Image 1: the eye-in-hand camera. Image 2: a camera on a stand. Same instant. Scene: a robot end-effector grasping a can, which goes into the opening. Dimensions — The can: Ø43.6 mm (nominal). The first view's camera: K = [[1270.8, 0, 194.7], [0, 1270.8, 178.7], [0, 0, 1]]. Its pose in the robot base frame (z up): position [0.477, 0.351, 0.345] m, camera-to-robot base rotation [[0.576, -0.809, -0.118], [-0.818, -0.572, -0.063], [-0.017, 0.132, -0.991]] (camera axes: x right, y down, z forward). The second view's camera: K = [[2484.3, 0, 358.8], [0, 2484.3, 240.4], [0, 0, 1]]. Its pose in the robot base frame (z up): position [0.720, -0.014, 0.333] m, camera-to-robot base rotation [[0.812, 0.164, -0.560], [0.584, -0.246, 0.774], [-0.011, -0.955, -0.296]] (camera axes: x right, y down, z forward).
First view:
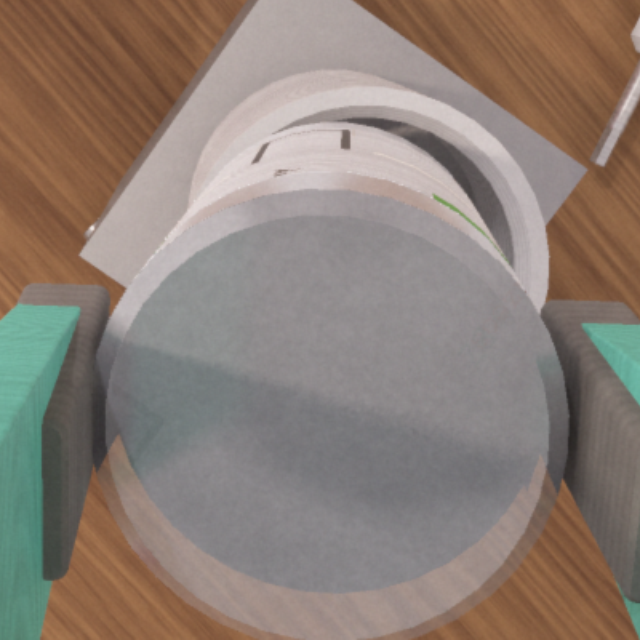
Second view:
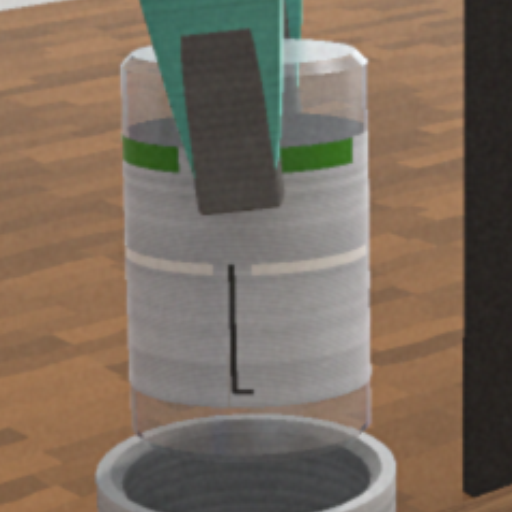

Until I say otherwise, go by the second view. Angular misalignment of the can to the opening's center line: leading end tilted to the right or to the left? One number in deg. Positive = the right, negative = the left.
-0.2
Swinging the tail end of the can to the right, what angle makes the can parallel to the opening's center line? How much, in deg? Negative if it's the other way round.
-0.2
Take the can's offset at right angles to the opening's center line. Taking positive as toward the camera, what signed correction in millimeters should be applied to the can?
+5.0 mm
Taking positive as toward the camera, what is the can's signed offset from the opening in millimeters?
-5.0 mm
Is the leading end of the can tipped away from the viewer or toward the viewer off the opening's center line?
toward
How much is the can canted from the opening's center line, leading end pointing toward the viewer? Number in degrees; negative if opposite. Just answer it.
6.0
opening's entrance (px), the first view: (364, 271)
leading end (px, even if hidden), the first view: (333, 272)
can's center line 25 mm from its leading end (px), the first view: (330, 314)
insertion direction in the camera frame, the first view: [0.02, -0.13, 0.99]
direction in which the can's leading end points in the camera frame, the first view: [0.12, -0.13, 0.98]
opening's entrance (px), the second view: (246, 467)
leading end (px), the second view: (251, 432)
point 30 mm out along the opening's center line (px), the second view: (242, 310)
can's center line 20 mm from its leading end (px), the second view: (249, 325)
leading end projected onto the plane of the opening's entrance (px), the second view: (252, 457)
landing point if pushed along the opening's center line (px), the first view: (330, 265)
